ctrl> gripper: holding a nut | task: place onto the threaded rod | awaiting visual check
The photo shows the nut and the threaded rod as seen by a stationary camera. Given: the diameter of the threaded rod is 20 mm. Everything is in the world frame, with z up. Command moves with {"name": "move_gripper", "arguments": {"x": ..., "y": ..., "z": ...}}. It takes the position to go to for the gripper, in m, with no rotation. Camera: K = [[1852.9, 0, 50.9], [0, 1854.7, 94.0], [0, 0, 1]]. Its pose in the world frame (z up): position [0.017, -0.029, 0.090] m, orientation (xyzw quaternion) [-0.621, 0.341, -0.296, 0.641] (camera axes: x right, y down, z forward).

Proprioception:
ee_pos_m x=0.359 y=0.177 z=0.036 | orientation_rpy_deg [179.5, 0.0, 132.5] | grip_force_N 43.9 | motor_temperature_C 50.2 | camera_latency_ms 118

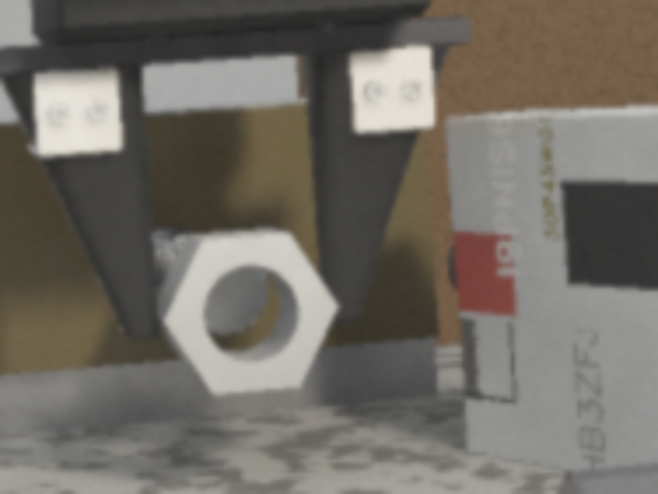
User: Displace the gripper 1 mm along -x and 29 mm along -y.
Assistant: {"name": "move_gripper", "arguments": {"x": 0.358, "y": 0.148, "z": 0.036}}
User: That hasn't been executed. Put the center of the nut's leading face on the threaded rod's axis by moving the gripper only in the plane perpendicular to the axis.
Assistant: {"name": "move_gripper", "arguments": {"x": 0.359, "y": 0.176, "z": 0.038}}
